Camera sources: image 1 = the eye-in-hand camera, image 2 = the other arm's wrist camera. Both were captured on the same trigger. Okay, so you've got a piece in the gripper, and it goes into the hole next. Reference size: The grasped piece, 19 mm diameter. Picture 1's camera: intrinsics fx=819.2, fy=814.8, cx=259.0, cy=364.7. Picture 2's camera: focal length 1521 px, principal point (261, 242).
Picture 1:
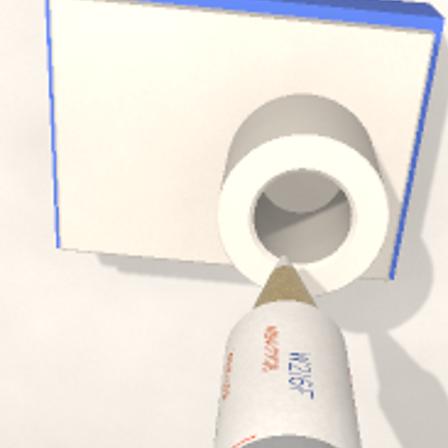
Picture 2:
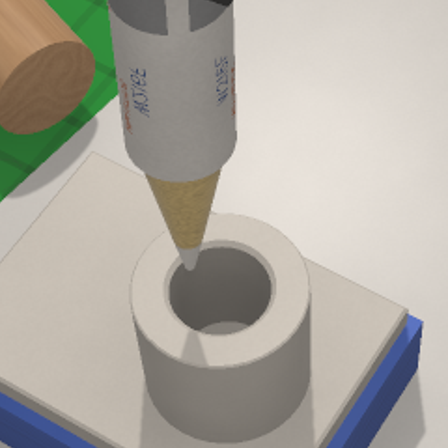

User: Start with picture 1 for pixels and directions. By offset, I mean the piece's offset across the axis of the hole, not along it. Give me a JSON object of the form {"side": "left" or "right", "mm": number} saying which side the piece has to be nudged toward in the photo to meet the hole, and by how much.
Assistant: {"side": "right", "mm": 4}
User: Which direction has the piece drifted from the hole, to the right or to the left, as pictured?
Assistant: It has drifted to the left.
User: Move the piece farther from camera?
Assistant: No
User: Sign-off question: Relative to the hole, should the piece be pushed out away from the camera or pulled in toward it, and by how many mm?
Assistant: In toward the camera, 4 mm
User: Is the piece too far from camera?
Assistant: Yes
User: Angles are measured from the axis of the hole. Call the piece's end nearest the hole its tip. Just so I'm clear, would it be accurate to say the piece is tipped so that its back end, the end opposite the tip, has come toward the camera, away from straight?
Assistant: Yes
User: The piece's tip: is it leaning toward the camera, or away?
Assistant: away
